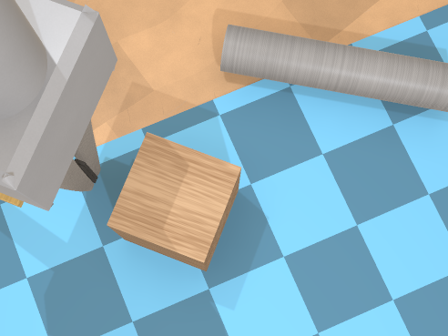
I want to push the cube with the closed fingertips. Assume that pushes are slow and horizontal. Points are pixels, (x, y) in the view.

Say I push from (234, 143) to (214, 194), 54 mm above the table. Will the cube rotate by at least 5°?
Yes

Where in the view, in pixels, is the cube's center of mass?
(178, 206)

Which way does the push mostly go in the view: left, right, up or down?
down
